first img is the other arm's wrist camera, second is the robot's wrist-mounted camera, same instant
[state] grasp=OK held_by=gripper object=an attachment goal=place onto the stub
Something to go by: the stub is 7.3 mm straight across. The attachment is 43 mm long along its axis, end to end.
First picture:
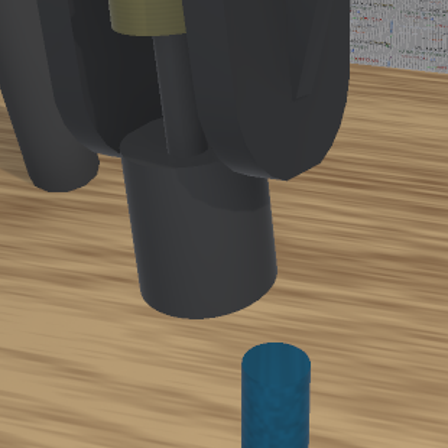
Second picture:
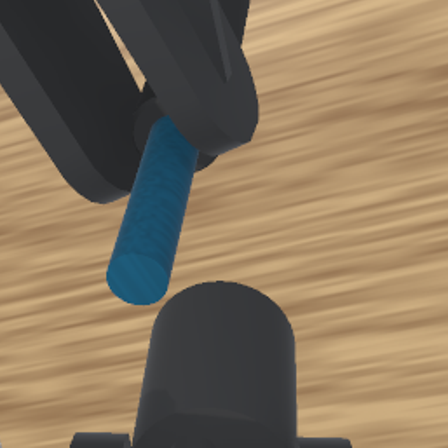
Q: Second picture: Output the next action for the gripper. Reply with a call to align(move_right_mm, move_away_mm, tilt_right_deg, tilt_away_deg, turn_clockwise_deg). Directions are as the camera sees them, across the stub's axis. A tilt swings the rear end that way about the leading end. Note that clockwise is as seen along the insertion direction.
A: align(-10.7, -0.5, -3, 6, 0)
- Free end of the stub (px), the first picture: [276, 362]
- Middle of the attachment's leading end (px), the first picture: [209, 278]
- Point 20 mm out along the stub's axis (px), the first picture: [279, 182]
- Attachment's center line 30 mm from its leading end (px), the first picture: [177, 23]
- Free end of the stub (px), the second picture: [137, 279]
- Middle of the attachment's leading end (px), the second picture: [223, 342]
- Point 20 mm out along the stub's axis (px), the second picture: [94, 439]
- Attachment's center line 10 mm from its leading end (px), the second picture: [217, 417]
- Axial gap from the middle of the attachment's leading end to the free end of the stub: 5.2 mm
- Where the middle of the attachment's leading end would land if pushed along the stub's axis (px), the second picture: [228, 305]
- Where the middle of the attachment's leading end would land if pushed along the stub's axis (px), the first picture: [209, 320]

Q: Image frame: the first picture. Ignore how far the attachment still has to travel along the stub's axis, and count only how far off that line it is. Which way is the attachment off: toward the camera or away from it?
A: Away from the camera, 7.8 mm.

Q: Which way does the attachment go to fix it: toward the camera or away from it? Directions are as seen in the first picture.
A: Toward the camera, 7.8 mm.
